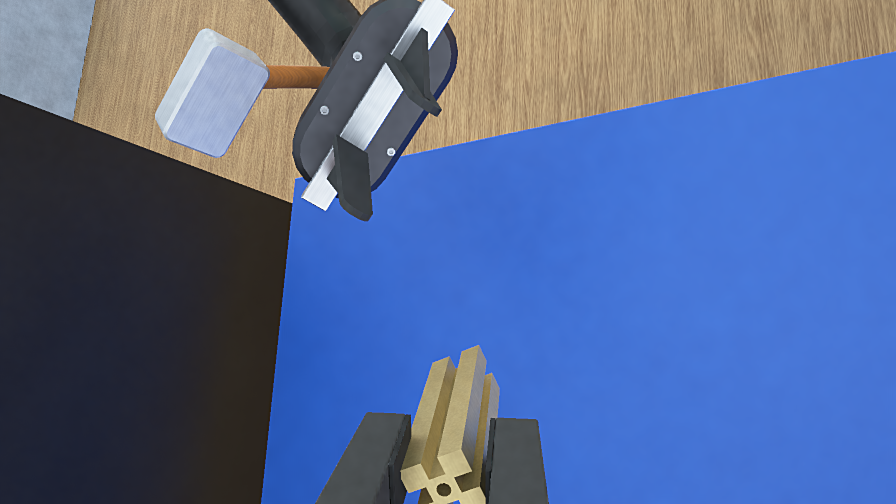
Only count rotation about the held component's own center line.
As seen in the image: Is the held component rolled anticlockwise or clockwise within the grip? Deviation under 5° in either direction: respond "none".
Anticlockwise
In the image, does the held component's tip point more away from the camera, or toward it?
Away
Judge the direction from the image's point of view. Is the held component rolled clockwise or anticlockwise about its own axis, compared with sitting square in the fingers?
Anticlockwise
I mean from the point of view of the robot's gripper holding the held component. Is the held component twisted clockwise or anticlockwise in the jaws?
Anticlockwise
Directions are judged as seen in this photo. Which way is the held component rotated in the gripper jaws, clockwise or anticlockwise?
Anticlockwise
